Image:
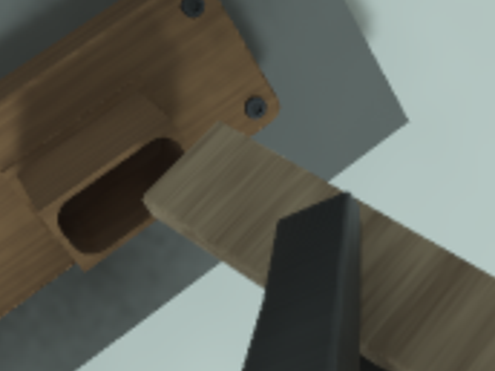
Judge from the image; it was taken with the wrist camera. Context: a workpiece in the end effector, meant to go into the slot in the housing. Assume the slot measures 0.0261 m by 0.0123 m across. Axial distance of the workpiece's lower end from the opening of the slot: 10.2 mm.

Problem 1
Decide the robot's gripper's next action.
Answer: Tilt the workpiece's back end 24.1° to the left and 13.1° toward the top of the picture, pivoting on its tip. Shift the workpiece 8.1 mm to the left and 7.4 mm toward the bottom of the picture. Then guide it straight in.
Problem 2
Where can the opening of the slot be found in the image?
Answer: (127, 196)
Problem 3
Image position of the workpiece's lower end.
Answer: (186, 167)
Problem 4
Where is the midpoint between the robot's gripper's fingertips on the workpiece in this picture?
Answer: (344, 255)
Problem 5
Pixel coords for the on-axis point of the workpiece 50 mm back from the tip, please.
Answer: (411, 306)
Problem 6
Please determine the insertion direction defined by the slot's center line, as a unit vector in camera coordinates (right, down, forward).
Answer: [-0.43, -0.27, 0.86]
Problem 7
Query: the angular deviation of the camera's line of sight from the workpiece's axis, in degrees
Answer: 51.8°
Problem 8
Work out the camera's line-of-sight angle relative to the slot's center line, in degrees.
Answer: 23.8°
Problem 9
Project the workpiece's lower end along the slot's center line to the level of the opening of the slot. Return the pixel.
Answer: (169, 151)
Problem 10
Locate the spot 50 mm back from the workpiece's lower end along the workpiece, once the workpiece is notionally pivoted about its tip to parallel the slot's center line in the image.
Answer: (300, 275)
